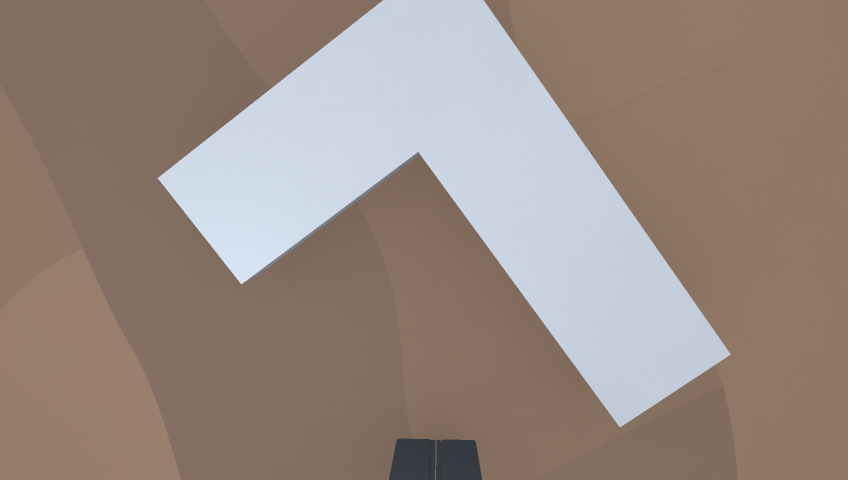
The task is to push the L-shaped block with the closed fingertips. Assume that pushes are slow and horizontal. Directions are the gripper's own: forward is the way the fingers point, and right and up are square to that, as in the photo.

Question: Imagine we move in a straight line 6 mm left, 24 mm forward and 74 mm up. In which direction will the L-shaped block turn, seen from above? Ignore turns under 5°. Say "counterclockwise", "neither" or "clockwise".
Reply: clockwise

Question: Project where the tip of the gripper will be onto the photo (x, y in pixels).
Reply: (409, 86)

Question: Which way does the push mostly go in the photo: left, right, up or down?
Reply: up

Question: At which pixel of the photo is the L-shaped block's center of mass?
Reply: (457, 187)
